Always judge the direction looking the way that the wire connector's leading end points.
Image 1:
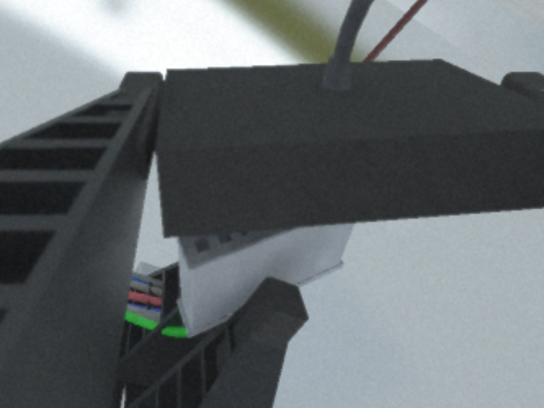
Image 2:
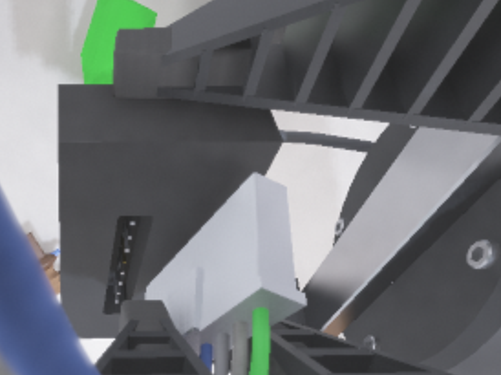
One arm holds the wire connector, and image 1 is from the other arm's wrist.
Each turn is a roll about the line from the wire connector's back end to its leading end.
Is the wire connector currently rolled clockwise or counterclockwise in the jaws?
clockwise
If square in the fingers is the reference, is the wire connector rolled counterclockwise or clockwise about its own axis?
clockwise
